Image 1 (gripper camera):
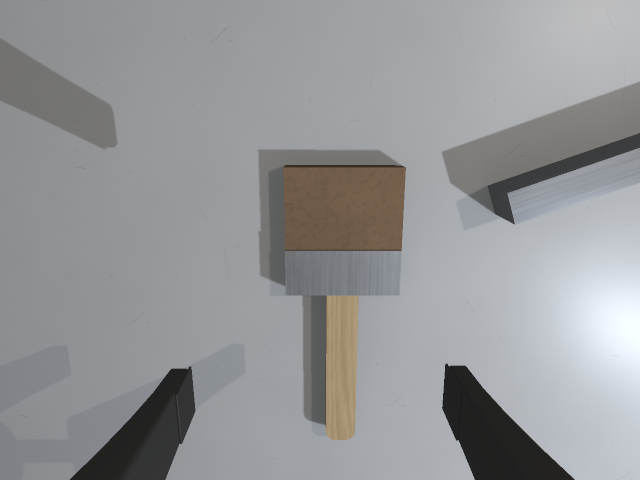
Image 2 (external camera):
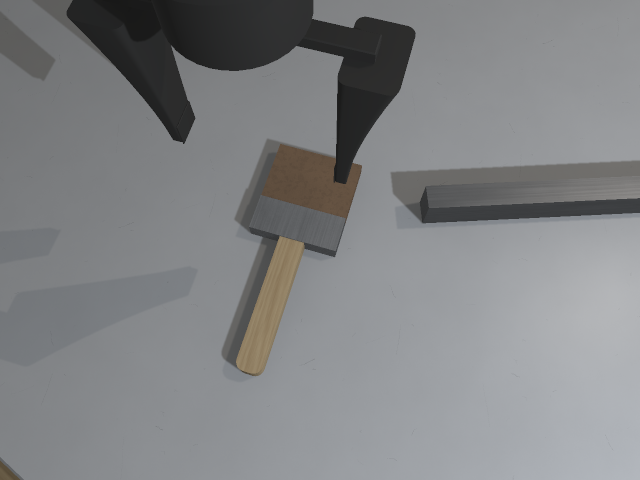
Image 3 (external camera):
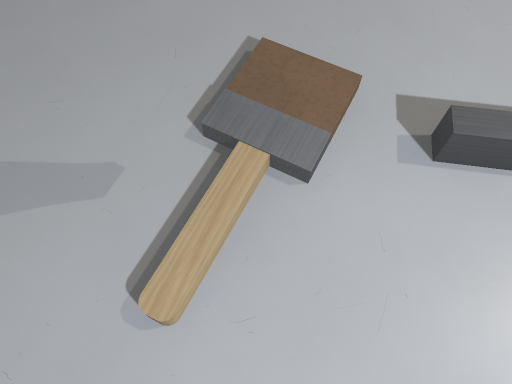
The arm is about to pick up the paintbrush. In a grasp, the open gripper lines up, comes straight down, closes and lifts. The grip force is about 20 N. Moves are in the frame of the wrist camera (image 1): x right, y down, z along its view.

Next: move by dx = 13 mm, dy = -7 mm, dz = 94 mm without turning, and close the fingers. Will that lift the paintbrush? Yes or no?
No
